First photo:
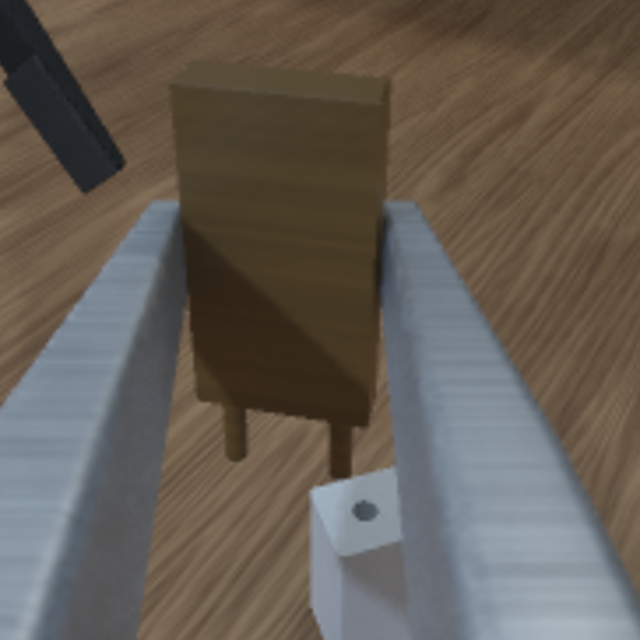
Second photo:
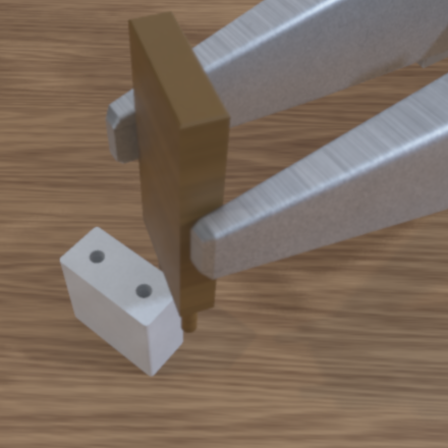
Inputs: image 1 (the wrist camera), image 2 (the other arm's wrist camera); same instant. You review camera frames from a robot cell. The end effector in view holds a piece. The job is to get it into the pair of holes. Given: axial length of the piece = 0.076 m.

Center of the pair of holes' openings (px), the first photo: [410, 498]
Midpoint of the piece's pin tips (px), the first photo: [288, 464]
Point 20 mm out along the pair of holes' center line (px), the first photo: [416, 423]
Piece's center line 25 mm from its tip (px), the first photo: [286, 358]
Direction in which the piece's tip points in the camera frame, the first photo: [0.00, 0.85, 0.52]
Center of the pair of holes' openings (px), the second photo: [120, 273]
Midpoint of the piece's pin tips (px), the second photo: [176, 295]
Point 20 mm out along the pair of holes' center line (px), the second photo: [114, 233]
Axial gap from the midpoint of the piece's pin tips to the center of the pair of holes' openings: 15.5 mm
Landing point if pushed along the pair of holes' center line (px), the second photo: [177, 324]
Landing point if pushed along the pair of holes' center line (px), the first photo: [289, 522]
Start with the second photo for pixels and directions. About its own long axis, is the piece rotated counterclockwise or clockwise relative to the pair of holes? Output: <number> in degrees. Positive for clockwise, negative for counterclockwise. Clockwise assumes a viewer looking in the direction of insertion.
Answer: 32
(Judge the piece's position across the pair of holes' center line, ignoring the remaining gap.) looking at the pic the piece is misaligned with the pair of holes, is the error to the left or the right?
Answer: to the right
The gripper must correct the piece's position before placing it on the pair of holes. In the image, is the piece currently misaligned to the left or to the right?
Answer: To the right
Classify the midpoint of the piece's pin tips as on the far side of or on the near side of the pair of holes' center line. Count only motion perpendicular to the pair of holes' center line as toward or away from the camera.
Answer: Near side
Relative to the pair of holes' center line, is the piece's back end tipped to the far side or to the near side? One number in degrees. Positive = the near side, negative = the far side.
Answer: 0
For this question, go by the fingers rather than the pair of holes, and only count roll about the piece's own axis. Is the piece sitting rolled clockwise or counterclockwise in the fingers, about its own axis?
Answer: Clockwise
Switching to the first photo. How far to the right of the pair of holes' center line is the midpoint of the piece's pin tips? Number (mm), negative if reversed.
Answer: -22.9
